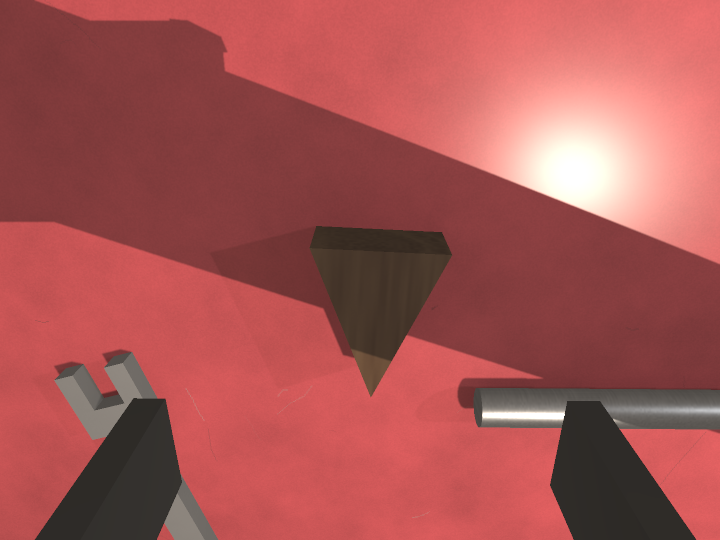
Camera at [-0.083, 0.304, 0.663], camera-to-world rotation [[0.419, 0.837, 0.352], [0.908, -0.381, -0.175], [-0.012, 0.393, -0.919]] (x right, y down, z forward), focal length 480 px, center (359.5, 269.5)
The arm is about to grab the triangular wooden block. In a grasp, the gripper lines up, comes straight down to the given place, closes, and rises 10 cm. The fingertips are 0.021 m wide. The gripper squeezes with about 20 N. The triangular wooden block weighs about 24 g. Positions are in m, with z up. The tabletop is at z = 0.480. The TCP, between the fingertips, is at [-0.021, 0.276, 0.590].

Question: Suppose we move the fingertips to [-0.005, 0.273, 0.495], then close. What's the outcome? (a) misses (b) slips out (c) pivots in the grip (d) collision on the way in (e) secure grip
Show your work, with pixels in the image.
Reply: Open fingertips: [282, 297] and [472, 297]
Their height above the table: 0.015 m
Way in: clear.
The fingers overlap it by 0.010 m from their tips.
Width at the pads: 0.040 m
Once gripped, the pads press on it about 20° from head-on.
Weight: about 24 g
Center of mass: [376, 290], 0.002 m horizontally from the middle of where it's gripped
The pads can hold that.
Answer: e

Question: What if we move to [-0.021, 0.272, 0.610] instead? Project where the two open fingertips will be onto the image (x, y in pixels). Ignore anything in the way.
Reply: [110, 535] and [577, 539]

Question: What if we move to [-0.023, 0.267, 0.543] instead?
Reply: [206, 328] and [463, 329]

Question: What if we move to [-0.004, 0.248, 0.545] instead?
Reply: [186, 401] and [428, 403]

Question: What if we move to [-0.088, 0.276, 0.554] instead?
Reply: [68, 100] and [409, 99]

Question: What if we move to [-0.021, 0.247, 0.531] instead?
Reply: [167, 334] and [398, 335]

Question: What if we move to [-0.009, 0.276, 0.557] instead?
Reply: [246, 382] and [523, 384]
